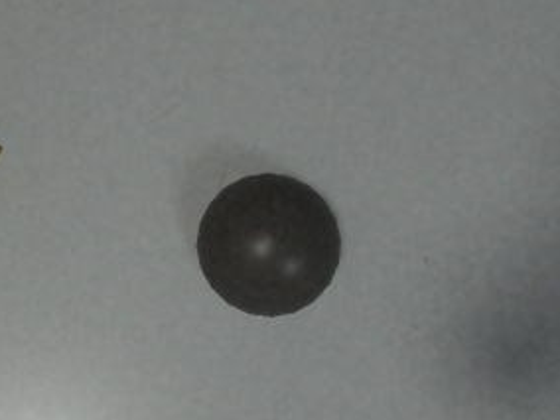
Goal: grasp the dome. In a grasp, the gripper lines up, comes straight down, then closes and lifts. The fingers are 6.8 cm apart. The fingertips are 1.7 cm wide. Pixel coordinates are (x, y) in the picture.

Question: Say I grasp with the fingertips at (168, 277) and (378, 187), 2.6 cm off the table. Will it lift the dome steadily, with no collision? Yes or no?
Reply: No
